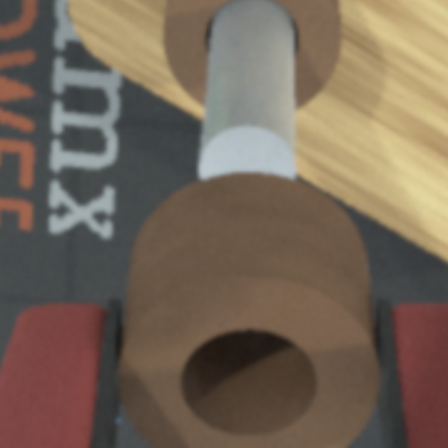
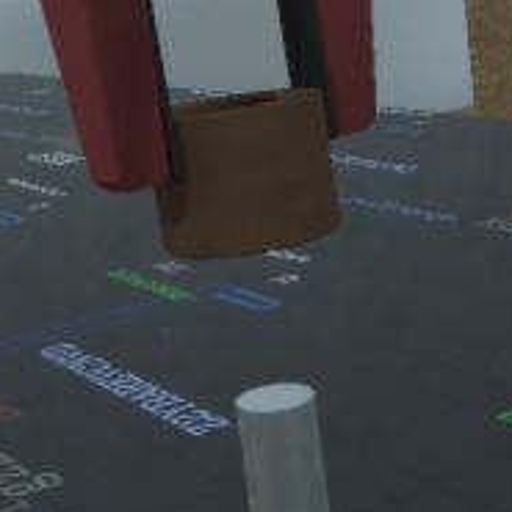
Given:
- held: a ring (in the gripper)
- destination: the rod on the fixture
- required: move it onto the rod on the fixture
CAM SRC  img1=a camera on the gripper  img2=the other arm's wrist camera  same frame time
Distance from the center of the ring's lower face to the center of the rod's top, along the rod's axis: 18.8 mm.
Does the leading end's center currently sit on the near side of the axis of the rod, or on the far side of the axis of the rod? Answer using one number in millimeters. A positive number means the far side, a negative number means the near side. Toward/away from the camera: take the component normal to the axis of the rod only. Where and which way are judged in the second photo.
-1

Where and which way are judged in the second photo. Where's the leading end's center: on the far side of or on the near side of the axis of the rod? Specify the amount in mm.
1 mm to the near side

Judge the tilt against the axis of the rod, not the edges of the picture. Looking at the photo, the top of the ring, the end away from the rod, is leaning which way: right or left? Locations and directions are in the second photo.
left

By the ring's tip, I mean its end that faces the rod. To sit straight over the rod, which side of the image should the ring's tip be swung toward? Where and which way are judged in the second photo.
Left
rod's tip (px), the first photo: (247,169)
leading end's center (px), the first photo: (248,273)
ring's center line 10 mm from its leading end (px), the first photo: (248,347)
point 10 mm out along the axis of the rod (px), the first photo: (245,225)
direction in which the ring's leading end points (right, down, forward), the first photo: [0.00, -0.63, 0.78]
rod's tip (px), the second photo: (274,397)
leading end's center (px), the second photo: (253,236)
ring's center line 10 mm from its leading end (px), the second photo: (238,145)
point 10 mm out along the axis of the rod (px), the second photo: (263,312)
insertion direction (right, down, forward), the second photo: [0.11, 0.96, 0.24]
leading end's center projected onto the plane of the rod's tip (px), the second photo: (275,400)
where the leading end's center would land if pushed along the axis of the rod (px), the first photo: (252,162)

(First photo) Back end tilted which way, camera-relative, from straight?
Away from the camera.
